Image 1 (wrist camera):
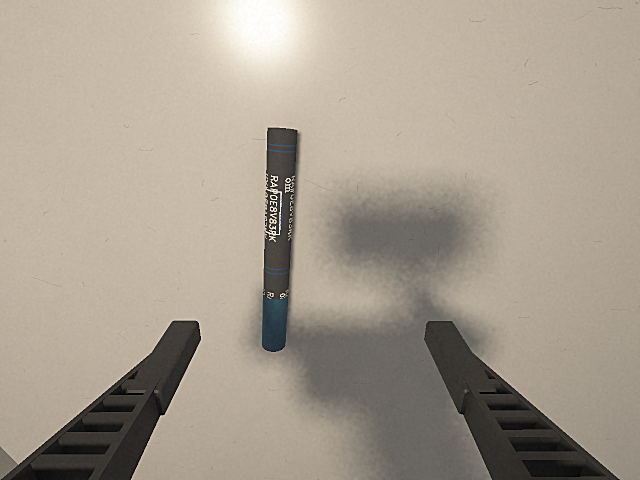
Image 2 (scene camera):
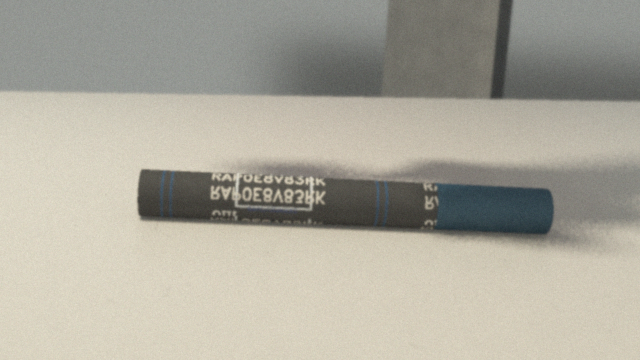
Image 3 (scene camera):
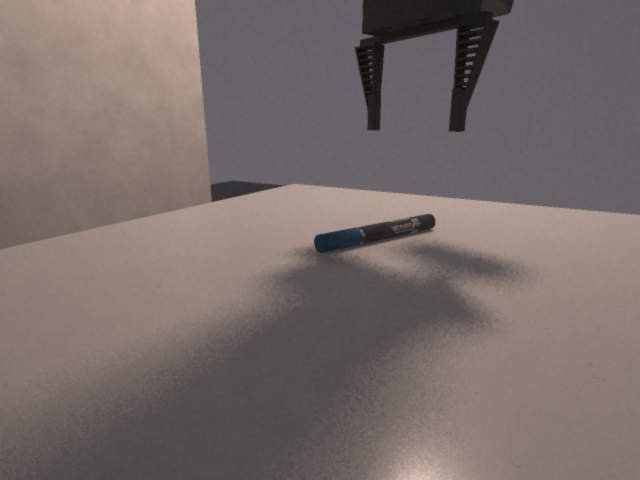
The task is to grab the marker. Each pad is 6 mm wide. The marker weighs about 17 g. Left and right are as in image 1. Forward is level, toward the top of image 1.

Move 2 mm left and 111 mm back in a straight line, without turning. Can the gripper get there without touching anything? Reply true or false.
true
